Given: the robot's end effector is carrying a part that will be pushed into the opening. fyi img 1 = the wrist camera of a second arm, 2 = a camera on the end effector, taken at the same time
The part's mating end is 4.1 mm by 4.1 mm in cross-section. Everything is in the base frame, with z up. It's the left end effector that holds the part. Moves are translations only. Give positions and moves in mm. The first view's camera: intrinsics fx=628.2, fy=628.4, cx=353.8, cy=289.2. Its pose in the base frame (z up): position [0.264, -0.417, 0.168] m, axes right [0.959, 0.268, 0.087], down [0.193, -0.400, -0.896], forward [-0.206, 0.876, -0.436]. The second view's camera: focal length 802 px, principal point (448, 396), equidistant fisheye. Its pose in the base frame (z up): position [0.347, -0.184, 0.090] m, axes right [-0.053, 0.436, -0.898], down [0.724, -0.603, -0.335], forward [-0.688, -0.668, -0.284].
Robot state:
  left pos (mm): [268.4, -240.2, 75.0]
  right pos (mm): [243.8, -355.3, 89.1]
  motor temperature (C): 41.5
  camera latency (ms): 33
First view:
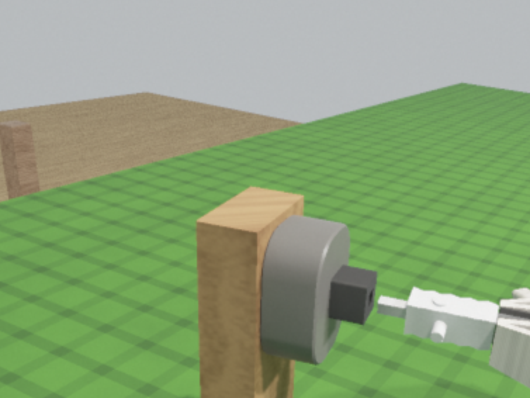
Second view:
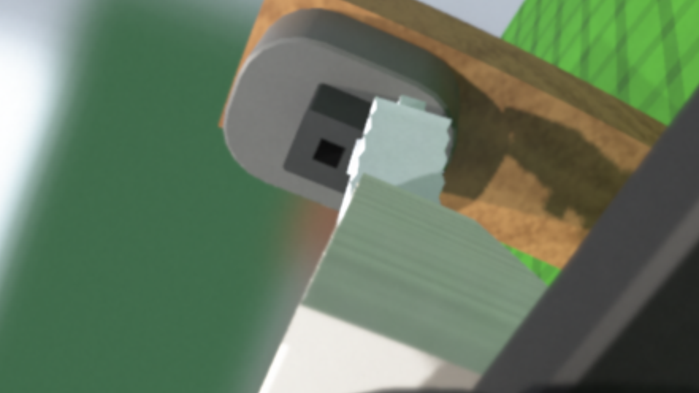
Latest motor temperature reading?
41.5 C
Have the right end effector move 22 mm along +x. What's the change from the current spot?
[22.0, 0.0, 0.0]
